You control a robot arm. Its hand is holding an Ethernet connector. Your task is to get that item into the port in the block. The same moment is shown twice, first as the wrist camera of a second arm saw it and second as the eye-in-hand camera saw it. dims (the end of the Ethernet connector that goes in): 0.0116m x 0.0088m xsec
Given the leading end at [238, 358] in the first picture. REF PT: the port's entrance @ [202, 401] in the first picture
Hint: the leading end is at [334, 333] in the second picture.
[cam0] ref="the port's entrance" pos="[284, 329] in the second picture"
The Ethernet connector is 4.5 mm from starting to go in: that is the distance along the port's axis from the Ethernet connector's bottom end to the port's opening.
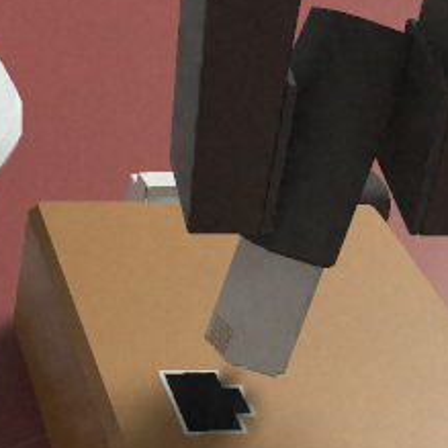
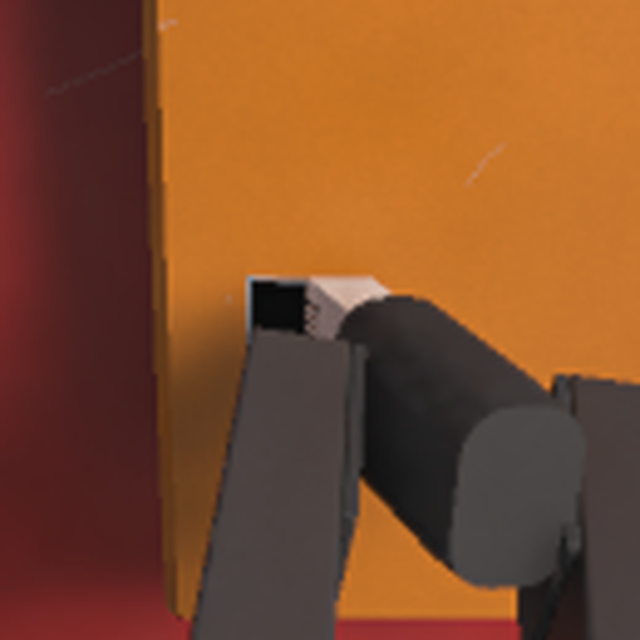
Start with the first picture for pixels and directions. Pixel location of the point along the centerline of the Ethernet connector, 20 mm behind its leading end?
[293, 210]
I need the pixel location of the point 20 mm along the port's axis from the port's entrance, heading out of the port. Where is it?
[230, 267]
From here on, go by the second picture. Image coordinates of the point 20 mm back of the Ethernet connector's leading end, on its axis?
[406, 397]
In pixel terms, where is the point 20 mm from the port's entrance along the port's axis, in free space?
[287, 455]
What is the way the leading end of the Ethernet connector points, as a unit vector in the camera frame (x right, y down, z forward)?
[-0.38, -0.37, 0.85]
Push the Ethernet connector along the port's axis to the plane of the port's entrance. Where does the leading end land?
[333, 307]
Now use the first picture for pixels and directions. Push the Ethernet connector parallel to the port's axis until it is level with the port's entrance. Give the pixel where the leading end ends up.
[232, 386]
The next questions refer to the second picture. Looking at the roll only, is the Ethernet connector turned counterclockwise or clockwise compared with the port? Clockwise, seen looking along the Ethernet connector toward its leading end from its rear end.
Clockwise
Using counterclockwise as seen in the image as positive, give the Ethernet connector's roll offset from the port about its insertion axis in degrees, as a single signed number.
-6
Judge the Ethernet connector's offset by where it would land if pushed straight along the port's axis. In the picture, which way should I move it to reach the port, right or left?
left
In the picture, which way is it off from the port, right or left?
right
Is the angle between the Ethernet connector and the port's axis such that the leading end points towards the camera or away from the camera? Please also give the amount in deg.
18° away
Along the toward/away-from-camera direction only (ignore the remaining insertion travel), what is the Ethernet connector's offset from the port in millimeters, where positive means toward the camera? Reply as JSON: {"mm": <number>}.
{"mm": 2.7}
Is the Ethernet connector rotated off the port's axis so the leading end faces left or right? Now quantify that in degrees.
17° left
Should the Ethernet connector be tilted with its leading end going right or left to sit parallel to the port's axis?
Right
